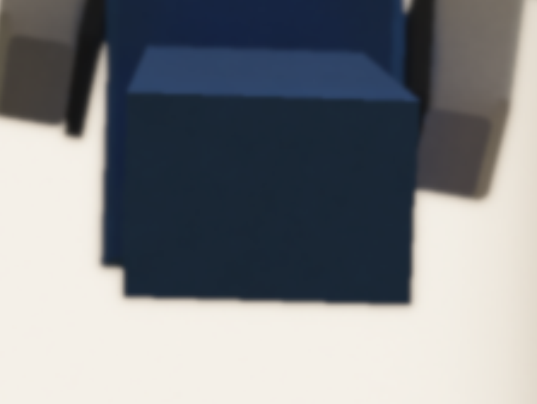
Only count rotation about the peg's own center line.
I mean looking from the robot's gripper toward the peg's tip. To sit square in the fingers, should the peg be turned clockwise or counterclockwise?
Counterclockwise

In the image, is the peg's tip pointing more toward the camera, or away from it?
Toward

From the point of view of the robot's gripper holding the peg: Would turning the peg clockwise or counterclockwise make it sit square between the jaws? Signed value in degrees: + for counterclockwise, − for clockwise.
8.3
